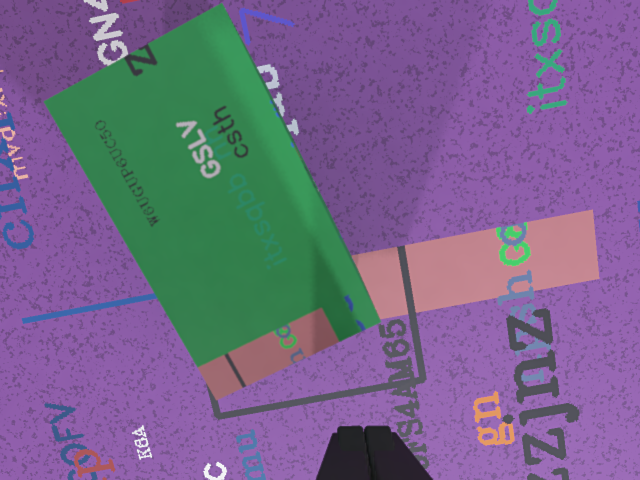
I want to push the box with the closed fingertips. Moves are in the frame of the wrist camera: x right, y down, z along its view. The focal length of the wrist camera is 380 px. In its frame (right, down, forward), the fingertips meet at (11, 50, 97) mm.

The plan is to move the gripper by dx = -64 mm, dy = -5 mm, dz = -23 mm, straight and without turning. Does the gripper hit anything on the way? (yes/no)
no

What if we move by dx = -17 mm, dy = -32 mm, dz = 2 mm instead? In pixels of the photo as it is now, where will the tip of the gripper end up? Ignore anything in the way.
(297, 311)

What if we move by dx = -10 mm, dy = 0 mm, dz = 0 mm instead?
(325, 438)
